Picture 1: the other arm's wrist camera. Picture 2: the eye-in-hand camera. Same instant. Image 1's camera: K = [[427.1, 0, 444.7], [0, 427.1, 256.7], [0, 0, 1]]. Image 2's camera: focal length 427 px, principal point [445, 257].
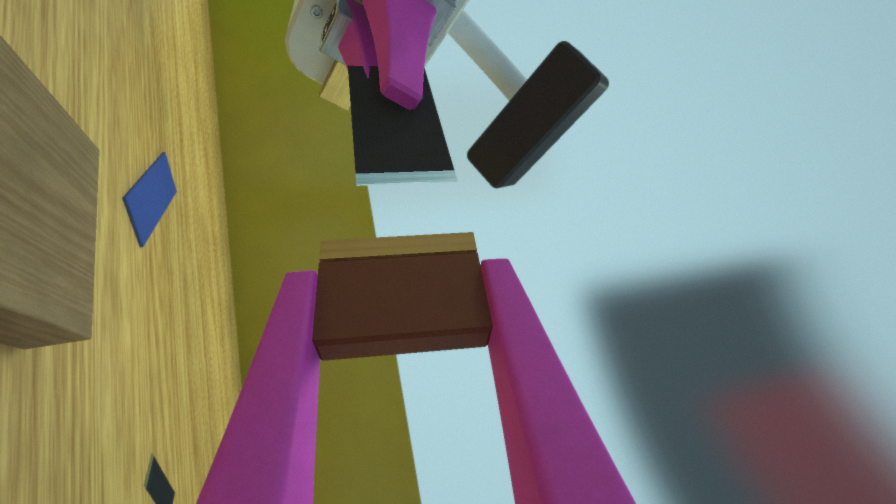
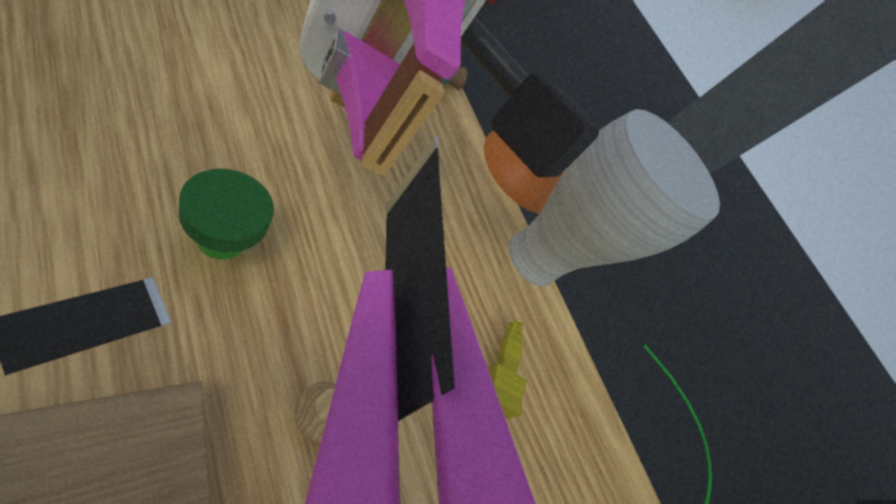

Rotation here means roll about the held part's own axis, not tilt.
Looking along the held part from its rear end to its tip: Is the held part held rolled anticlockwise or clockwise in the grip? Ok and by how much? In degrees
Clockwise, 30°

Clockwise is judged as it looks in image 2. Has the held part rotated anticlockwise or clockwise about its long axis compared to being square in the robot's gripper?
Clockwise

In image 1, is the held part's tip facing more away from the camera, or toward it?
Toward
